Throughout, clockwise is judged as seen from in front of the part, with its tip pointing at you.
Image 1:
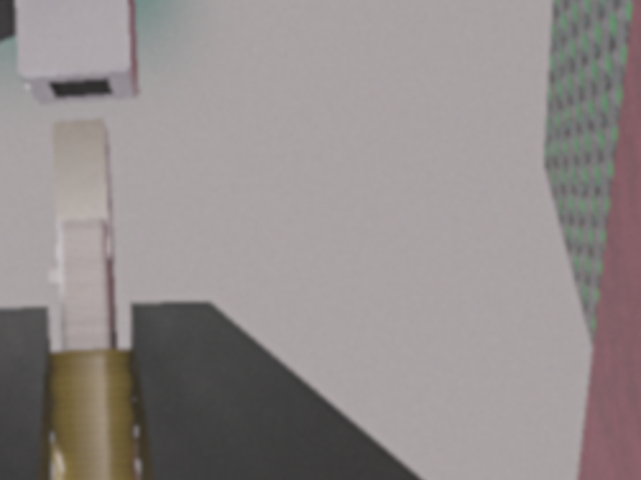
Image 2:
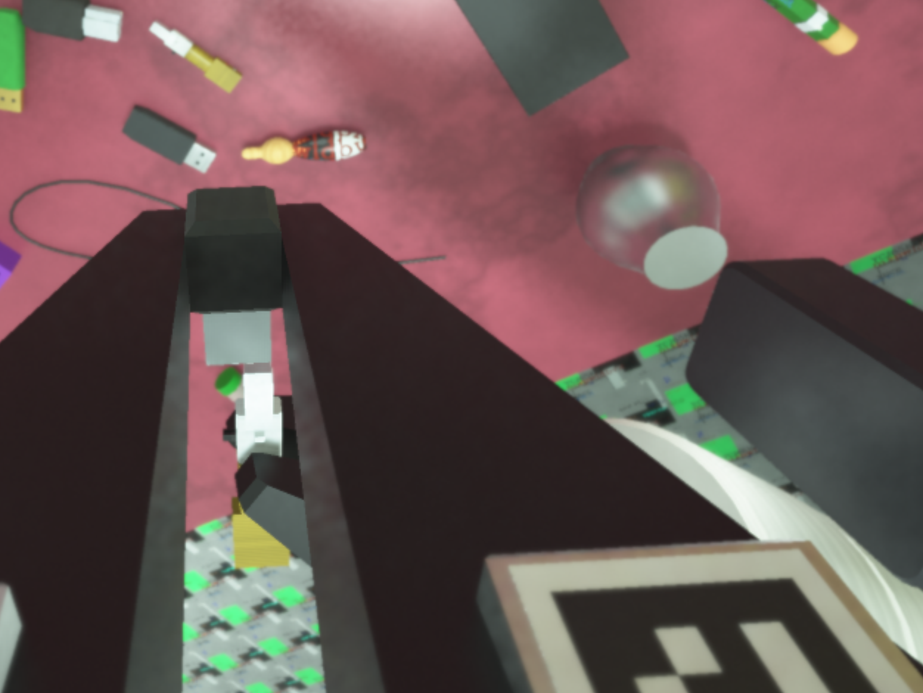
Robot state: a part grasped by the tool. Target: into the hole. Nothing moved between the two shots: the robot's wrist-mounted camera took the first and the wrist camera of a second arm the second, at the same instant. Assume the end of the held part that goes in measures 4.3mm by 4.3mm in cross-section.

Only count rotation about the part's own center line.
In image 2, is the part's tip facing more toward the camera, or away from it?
Toward
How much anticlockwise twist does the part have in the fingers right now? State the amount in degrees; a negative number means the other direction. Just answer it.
-6
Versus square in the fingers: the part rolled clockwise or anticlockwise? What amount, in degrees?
6° clockwise
